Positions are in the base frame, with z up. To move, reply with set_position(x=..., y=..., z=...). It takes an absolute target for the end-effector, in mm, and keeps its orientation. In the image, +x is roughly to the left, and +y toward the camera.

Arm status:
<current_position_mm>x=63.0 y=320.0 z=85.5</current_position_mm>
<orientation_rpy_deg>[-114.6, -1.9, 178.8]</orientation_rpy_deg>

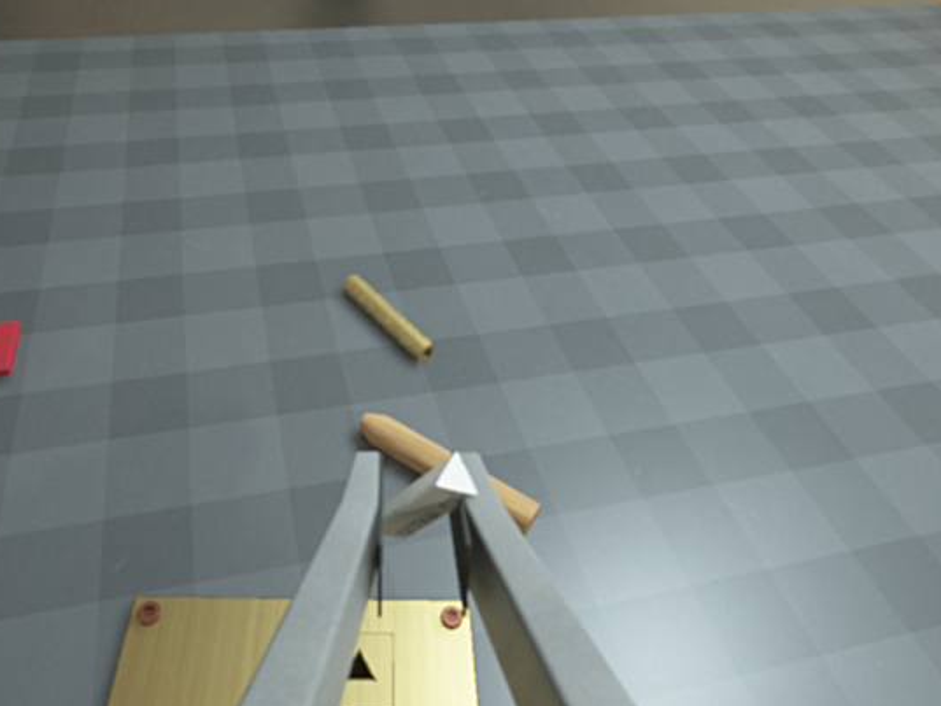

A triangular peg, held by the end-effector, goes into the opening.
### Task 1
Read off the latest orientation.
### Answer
[-114.6, -1.9, 178.8]
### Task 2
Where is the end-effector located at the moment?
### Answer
x=63.0 y=320.0 z=85.5
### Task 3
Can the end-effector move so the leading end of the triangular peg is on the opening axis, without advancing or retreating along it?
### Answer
set_position(x=67.2, y=326.9, z=85.5)
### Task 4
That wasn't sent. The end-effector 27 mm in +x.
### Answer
set_position(x=90.0, y=320.0, z=85.5)
